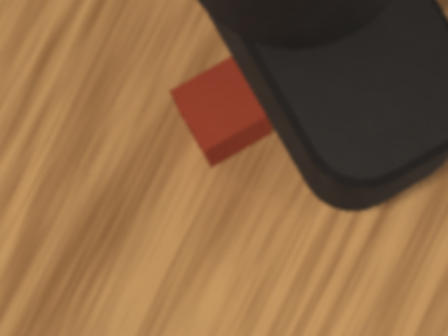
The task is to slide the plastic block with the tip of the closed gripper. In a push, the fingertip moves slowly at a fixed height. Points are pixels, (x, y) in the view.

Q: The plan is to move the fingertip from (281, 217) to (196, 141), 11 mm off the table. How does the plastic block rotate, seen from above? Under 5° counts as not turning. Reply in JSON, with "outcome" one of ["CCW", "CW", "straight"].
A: {"outcome": "CW"}
